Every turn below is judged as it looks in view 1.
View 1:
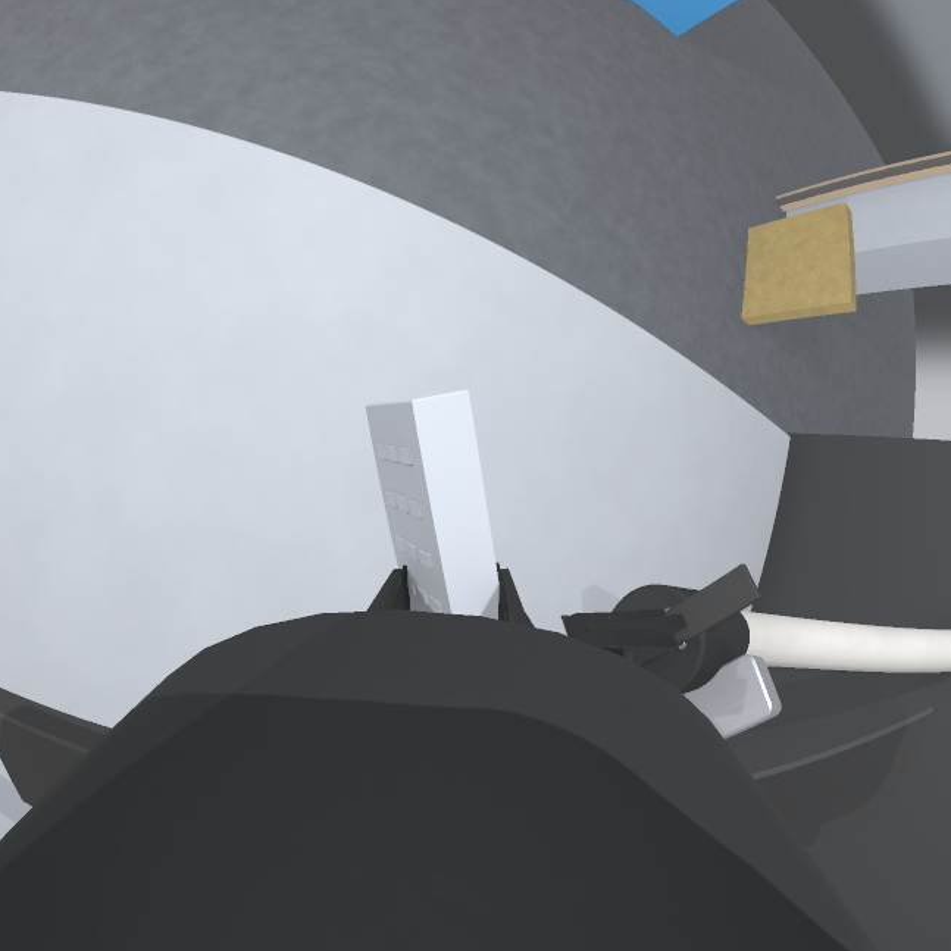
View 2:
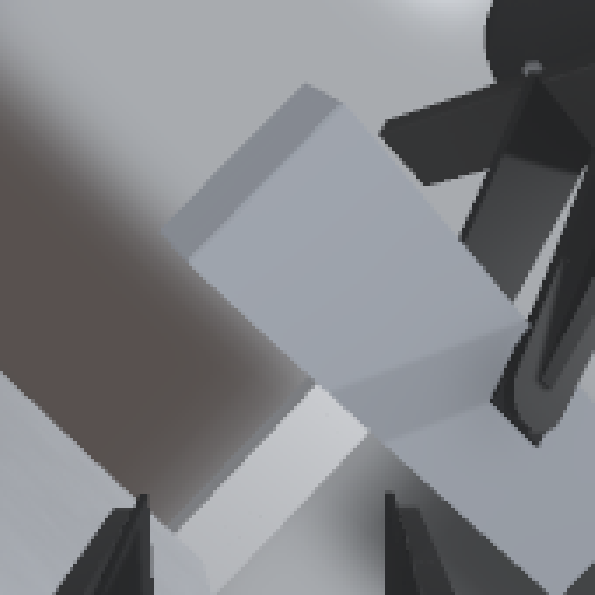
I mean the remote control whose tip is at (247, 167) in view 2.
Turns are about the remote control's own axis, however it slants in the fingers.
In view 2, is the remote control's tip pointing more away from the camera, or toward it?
toward

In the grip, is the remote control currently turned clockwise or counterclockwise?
counterclockwise

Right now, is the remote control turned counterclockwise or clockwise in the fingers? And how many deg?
30° counterclockwise

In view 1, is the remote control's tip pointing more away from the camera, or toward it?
away
